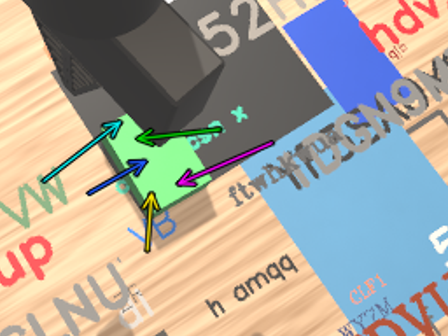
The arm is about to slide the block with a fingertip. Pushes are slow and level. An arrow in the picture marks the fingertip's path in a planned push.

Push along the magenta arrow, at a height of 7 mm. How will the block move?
It slides, and turns clockwise by about 30° (seen from above).

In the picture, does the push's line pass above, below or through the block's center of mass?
Below it

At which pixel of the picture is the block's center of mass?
(154, 157)

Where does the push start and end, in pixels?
From (272, 142) to (179, 183)
